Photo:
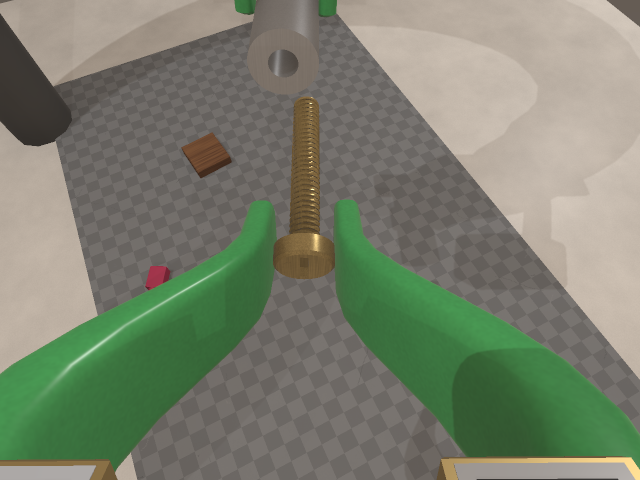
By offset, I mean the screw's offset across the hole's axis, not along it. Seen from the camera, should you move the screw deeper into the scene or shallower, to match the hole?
Shallower
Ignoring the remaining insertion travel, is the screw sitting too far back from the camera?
Yes.
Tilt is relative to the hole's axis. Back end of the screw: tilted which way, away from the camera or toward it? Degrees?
Away from the camera, 5°
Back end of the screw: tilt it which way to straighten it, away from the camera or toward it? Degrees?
Toward the camera, 5°
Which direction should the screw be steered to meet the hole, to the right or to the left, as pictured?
It should be steered to the left.
